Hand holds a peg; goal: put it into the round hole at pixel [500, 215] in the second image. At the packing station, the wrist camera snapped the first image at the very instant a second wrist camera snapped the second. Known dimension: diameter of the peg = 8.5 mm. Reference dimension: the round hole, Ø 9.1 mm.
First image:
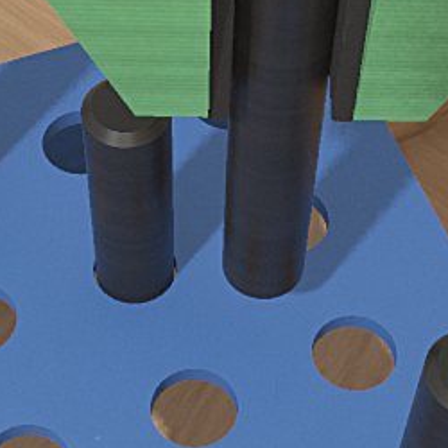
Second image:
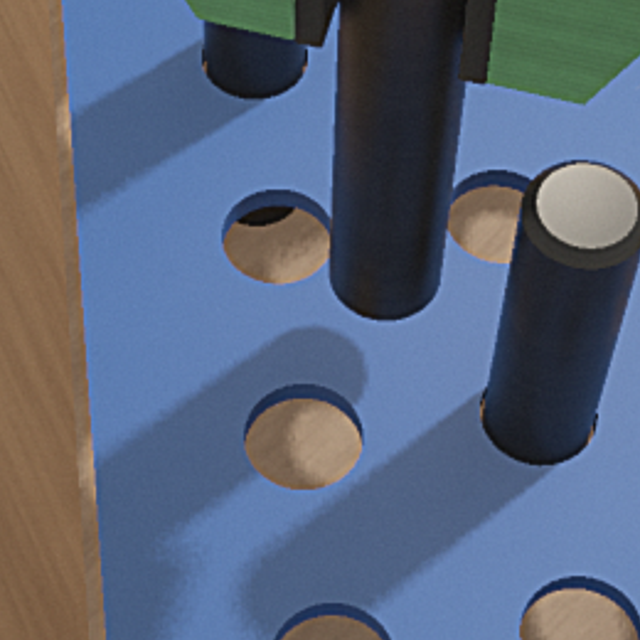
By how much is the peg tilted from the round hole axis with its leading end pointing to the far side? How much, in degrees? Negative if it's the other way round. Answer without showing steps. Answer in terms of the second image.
0
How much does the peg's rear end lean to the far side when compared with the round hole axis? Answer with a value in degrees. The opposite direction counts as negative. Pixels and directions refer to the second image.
0
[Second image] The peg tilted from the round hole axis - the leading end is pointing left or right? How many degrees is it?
0°
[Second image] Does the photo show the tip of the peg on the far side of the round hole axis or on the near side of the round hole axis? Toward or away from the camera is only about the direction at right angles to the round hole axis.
Near side
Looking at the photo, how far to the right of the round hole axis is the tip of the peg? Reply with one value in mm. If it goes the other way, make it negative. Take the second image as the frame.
-8
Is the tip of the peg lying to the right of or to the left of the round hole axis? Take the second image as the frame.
Left
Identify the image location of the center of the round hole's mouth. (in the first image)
(194, 407)
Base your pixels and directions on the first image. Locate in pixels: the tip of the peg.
(262, 268)
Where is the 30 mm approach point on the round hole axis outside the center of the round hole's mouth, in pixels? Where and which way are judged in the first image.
(196, 252)
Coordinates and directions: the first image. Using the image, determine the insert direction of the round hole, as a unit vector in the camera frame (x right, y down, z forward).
[-0.04, 0.52, 0.86]
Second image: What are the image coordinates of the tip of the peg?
(384, 279)
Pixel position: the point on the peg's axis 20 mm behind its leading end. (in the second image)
(397, 124)
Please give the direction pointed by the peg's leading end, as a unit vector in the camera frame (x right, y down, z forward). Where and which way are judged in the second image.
[-0.04, 0.52, 0.86]
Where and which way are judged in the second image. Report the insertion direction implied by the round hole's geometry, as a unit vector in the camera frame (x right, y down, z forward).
[-0.04, 0.52, 0.86]
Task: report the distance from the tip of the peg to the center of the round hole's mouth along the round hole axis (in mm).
7 mm
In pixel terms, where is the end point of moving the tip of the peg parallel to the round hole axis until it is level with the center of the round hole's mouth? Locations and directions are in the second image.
(380, 326)
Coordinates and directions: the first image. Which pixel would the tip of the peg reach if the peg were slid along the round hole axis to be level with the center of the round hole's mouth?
(259, 303)
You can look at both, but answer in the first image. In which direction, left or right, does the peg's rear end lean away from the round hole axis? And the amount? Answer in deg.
0°
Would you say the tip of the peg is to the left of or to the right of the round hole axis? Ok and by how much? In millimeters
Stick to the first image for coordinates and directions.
Right, 6 mm
